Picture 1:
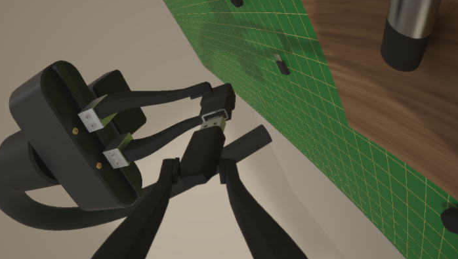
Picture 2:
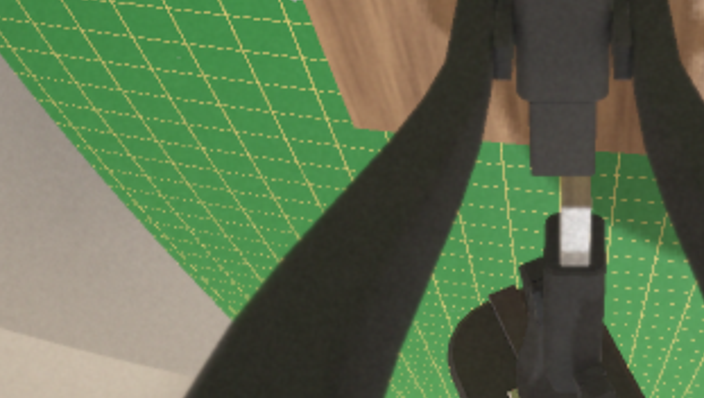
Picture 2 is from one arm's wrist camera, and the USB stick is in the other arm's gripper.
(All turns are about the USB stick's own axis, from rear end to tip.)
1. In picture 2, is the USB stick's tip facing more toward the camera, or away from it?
Toward

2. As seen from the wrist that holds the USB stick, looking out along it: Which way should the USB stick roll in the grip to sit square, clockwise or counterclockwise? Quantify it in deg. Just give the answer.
26° clockwise

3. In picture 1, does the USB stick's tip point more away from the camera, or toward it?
Away

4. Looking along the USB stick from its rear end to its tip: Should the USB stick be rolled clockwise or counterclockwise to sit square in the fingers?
Clockwise
